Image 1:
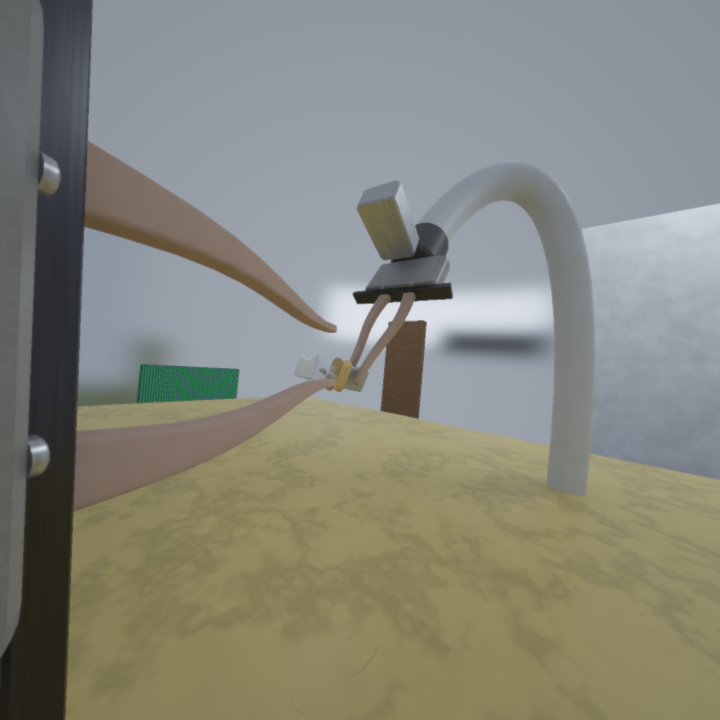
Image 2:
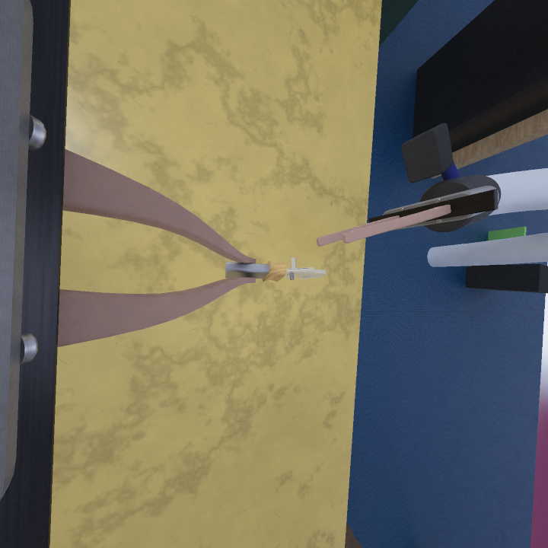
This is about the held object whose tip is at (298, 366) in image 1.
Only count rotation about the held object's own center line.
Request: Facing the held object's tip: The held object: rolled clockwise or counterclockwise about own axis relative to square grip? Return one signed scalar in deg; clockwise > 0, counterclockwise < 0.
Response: 15

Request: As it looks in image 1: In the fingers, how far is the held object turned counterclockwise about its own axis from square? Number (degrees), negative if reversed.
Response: -15

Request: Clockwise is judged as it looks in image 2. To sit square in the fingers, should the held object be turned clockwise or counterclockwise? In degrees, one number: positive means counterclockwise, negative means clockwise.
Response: -15
